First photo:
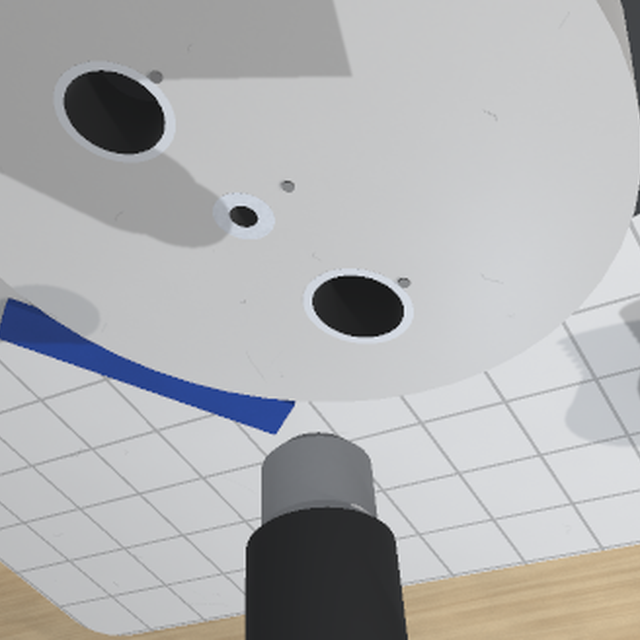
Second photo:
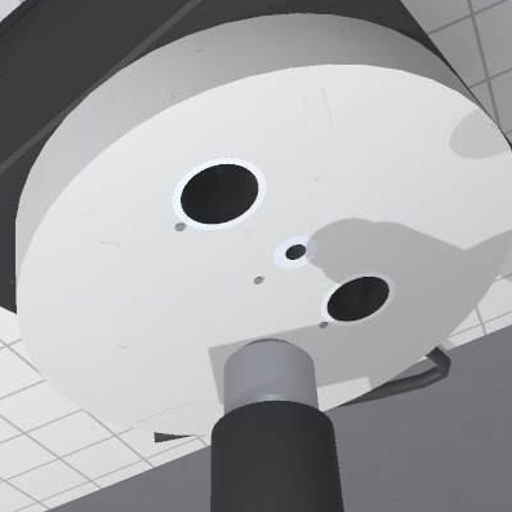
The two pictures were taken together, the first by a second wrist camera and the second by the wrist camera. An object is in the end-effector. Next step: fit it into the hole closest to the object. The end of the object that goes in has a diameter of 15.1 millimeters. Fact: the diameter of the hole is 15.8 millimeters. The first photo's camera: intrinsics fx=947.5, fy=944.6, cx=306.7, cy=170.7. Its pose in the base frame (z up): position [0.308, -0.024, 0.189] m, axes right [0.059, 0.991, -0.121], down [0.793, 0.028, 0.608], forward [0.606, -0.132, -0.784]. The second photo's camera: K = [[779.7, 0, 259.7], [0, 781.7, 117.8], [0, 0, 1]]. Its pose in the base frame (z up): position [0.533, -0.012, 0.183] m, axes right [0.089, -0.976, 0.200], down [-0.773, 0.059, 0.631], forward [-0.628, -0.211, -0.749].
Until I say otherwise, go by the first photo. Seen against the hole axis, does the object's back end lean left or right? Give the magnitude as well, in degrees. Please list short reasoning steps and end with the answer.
Tip at (315, 455)
20 mm back along its center line: (323, 595)
If it were straight, that would be at (288, 596)
The difference has a component of 34.0 px right
At about 8.19 px/mm, that's 34.0 / 8.19 = 4.2 mm
Its back end leans asin(4.2 / 20) = 12° that way, so its tip points left
Answer: right, 12 deg

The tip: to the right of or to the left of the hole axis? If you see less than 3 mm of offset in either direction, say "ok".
ok

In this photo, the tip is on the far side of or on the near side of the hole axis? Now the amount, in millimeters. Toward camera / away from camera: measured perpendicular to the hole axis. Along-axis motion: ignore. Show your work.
The first photo: tip at (315, 455), hole at (357, 307)
The second photo: tip at (268, 357), hole at (220, 194)
Let g be the gap along the axis, d the offset away from the first photo's camera, and s the offset to the right in the first photo
s ≈ -2.2 mm
In the first photo it looks 21.2 mm out along the axis: 0.76 g + 0.65 d + 0.01 s = 21.2
In the second photo it looks 28.5 mm out along the axis: 0.7 g - 0.65 d - 0.3 s = 28.5
Solving: g = 33.6 mm, d = -6.6 mm
Answer: near side, 6.6 mm

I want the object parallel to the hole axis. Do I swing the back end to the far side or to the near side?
far side
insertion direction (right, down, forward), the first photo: [0.17, -0.64, 0.74]
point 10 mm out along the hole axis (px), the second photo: (231, 230)
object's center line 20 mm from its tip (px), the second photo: (274, 472)
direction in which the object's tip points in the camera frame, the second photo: [-0.04, -0.62, 0.78]
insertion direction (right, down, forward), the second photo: [-0.26, -0.59, 0.77]
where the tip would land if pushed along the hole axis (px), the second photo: (224, 219)
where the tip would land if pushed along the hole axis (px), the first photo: (349, 278)

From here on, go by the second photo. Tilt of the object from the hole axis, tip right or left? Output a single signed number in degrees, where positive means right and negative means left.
12

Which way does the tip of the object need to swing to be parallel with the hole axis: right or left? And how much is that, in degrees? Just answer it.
left, 12 deg
